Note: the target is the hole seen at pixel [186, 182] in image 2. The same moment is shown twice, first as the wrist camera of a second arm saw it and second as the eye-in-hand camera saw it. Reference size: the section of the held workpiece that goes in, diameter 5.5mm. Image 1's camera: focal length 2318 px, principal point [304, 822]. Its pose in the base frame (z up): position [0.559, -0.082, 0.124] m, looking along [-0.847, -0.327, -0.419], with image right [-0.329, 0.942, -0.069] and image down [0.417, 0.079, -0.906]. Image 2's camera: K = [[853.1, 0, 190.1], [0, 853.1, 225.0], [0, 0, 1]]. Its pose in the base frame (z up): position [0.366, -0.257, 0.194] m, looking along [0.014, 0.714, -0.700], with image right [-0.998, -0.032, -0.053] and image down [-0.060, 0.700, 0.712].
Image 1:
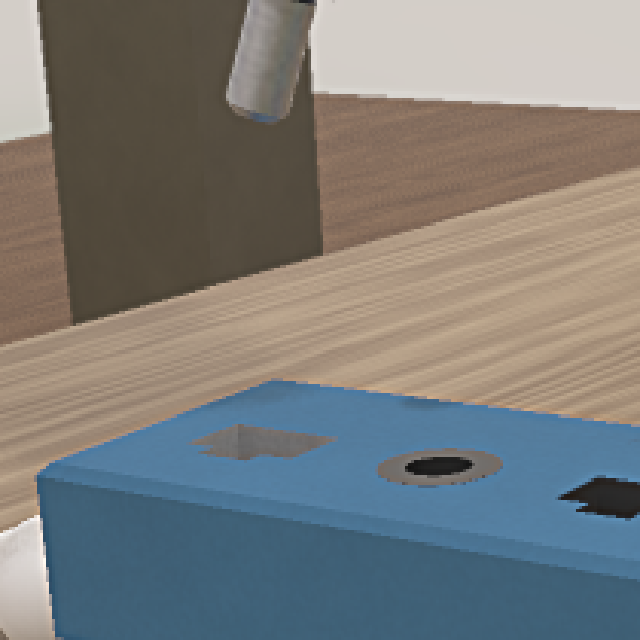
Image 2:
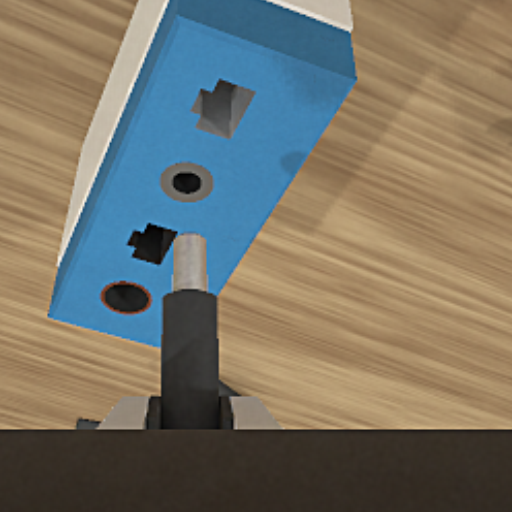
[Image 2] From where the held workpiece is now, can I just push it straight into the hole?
Not yet. Swing the held workpiece's rear end 4° to the left and 19° toward the viewer, pivoting on its leading end. Move the held workpiece 1.3 mm to the left and 15.5 mm away from the viewer. Then guide it straight in.
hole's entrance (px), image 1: [439, 466]
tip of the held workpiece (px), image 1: [254, 115]
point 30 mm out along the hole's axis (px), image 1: [422, 112]
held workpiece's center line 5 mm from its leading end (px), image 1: [269, 56]
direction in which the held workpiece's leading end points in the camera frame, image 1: [-0.26, 0.85, 0.45]
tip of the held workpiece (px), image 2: [189, 236]
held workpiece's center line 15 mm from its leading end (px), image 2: [189, 323]
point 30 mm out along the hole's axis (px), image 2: [177, 297]
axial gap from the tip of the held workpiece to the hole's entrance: 29.8 mm
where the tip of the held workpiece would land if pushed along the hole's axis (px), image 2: [198, 123]
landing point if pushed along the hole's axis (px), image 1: [280, 456]
